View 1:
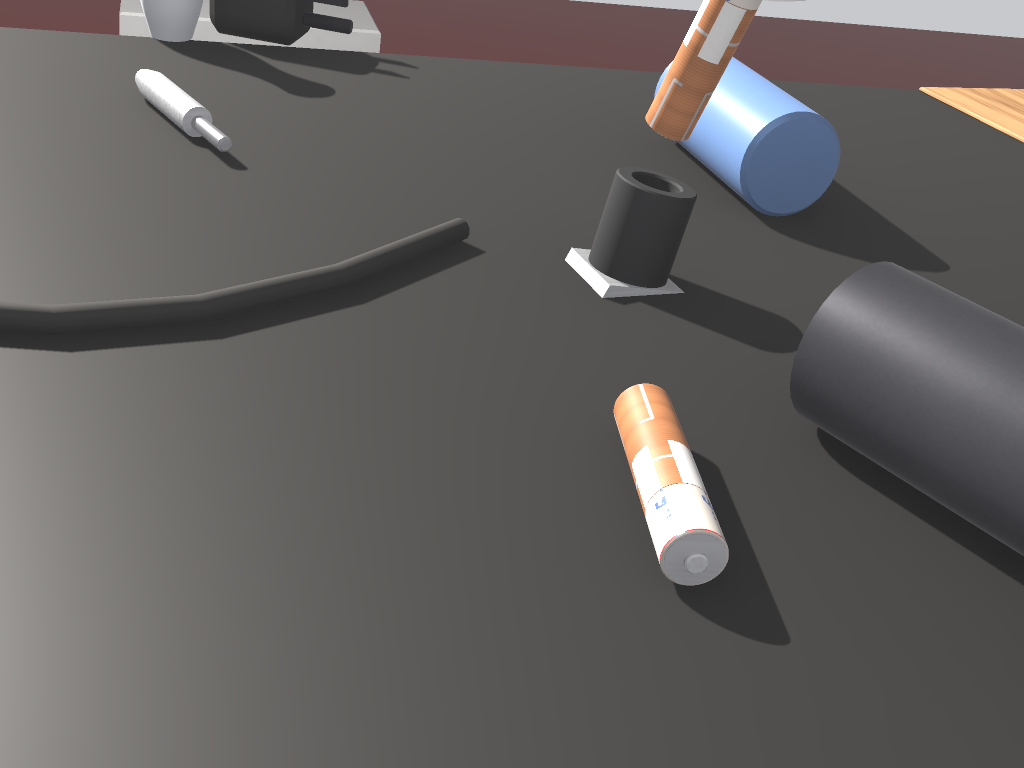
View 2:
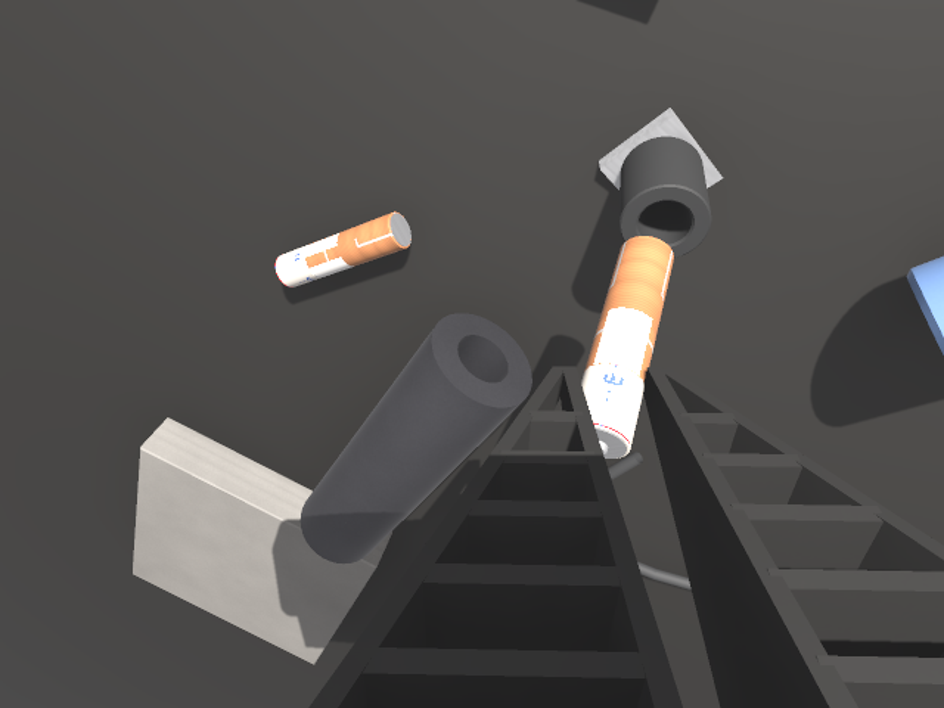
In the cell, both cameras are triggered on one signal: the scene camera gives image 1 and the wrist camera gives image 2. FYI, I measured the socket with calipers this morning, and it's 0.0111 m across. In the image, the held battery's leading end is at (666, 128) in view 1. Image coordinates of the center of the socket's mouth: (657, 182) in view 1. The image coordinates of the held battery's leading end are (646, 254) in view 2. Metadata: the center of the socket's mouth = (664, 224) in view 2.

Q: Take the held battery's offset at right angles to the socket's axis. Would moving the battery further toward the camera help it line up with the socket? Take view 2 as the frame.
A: No

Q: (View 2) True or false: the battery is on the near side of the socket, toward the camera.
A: True

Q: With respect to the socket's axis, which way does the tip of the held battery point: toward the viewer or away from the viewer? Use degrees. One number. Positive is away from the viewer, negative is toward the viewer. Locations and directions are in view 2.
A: -8

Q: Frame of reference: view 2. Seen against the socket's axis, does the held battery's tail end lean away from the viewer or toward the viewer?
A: Away

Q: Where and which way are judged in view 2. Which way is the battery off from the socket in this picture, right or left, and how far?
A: Left, 4 mm

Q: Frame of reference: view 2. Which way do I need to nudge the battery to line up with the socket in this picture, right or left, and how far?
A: Right, 4 mm

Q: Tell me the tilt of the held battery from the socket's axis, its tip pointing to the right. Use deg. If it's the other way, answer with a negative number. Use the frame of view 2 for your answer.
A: 12

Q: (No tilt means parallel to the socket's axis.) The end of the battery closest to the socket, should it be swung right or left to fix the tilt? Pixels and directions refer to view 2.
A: It should be swung left.
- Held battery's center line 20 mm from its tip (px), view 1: (708, 46)
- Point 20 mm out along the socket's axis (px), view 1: (686, 95)
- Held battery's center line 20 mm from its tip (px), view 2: (626, 331)
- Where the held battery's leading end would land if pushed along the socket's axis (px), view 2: (645, 218)
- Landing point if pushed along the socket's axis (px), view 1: (648, 183)
